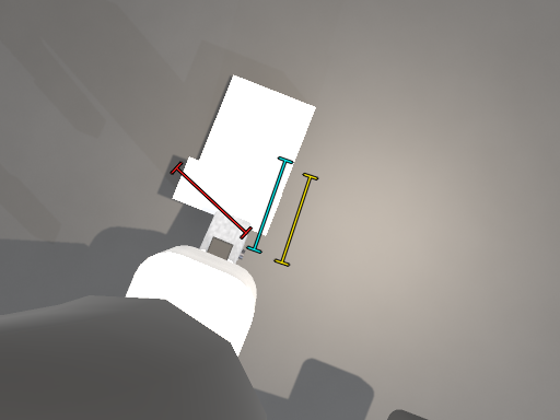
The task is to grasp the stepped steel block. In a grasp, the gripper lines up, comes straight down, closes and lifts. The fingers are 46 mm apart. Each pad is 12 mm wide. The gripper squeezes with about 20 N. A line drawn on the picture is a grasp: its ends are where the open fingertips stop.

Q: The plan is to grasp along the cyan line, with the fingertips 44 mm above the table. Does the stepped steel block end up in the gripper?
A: Yes
